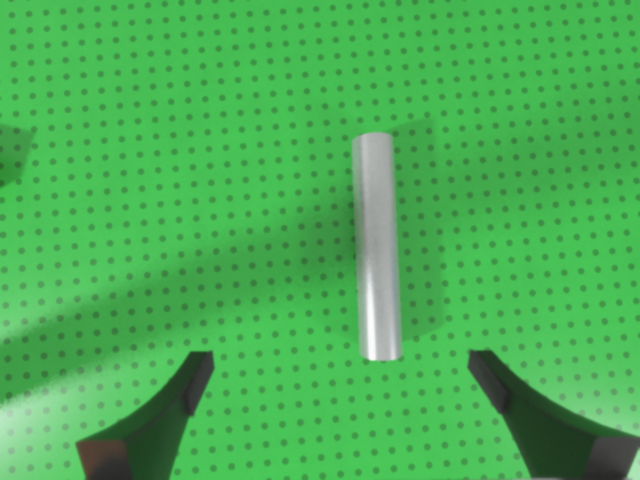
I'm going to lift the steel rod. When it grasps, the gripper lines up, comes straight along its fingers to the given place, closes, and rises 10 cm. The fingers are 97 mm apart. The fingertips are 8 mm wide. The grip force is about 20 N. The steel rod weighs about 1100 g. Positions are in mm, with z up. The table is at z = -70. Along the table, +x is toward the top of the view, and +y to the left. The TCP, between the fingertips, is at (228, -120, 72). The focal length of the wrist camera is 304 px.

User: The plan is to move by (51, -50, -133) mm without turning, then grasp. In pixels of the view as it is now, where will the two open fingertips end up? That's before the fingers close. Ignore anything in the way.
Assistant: (329, 240) and (446, 240)

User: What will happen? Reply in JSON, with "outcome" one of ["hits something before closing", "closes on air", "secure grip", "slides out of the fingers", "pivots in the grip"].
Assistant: {"outcome": "secure grip"}
